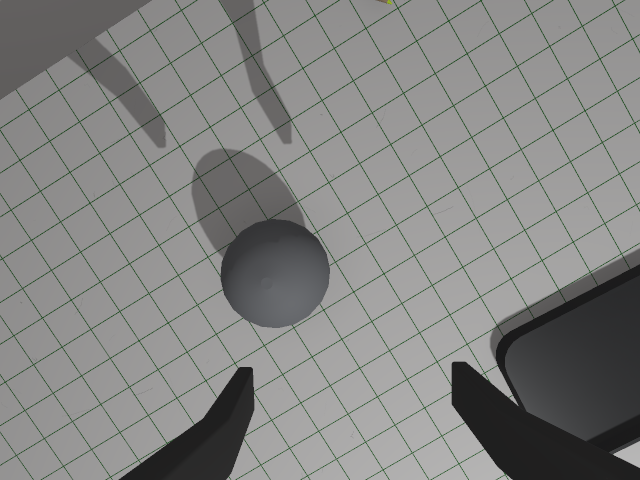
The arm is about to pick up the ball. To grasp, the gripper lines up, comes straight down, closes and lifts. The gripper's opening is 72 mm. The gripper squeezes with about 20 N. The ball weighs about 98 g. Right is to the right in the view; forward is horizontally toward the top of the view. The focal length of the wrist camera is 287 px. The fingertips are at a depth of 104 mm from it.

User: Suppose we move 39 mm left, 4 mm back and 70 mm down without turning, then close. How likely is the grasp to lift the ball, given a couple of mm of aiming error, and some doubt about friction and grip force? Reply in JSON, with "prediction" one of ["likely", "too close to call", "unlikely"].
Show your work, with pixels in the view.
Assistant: Open fingertips: (216, 330) and (335, 327)
Their height above the table: 45 mm
Way in: clear.
The fingers overlap it by 12 mm from their tips.
They meet a corner or a slope.
That's too steep for friction to hold.
Answer: {"prediction": "unlikely"}

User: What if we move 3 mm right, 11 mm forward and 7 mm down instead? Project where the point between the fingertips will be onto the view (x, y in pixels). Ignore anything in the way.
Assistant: (358, 347)

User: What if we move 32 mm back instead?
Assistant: (352, 469)

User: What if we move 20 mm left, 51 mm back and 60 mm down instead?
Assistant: (306, 413)

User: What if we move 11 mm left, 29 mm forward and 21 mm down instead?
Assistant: (322, 293)

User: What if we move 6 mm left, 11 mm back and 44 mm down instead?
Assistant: (332, 359)

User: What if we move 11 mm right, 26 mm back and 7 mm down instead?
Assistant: (378, 441)

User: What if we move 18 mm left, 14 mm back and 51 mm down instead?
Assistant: (308, 357)
